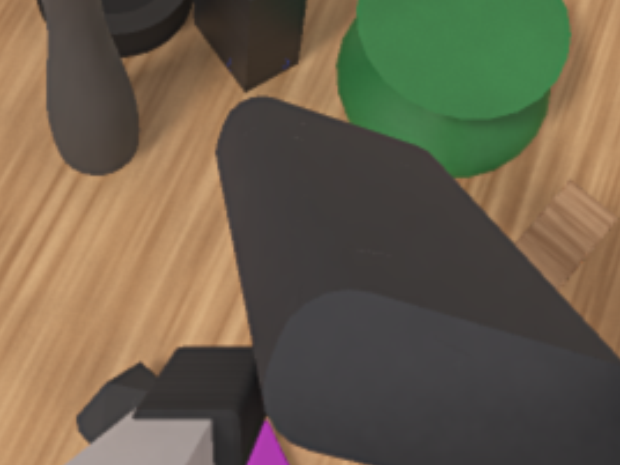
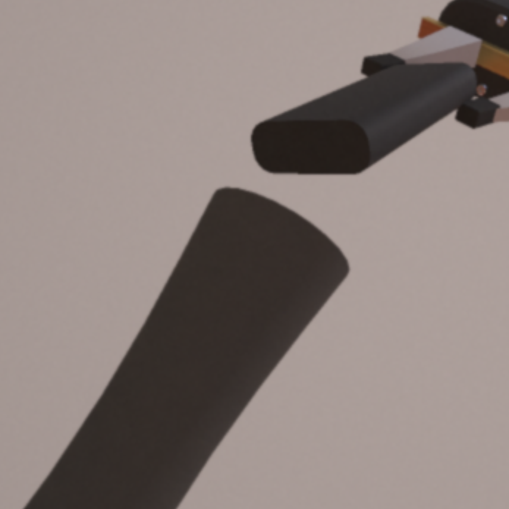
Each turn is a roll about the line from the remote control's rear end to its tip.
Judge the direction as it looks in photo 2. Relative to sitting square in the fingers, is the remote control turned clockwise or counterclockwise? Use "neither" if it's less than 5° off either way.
counterclockwise
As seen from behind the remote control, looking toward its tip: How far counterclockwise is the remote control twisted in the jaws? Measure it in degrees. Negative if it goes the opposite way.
-22
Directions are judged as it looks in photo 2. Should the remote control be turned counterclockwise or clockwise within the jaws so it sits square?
clockwise
